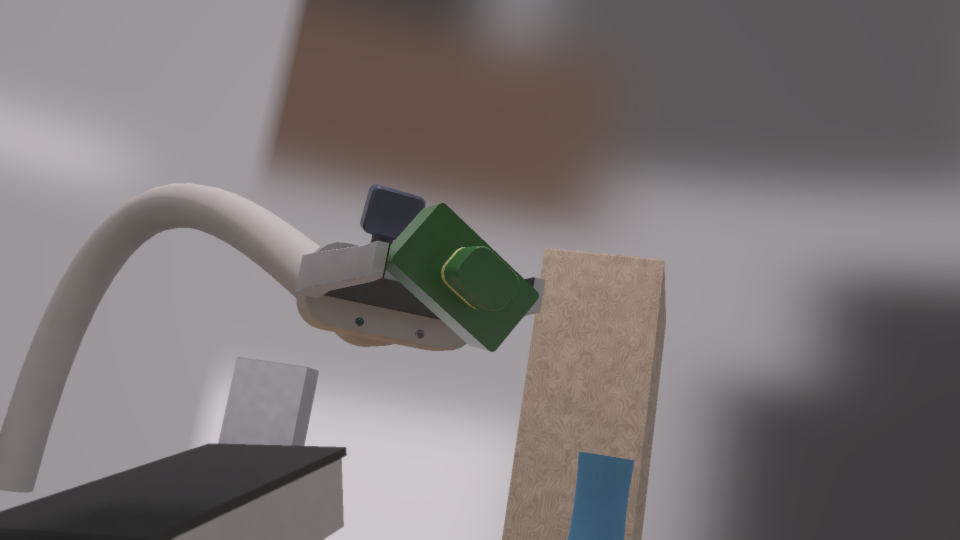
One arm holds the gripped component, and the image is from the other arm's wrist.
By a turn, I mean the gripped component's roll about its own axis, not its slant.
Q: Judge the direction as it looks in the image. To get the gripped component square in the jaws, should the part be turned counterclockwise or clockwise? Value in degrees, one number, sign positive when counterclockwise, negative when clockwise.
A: 29
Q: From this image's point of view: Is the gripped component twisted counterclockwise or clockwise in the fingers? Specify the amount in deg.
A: Clockwise, 29°
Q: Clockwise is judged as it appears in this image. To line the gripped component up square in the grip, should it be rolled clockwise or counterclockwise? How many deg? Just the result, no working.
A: Counterclockwise, 29°
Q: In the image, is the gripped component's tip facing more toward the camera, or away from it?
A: Toward
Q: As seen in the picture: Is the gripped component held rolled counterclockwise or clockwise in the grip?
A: Clockwise
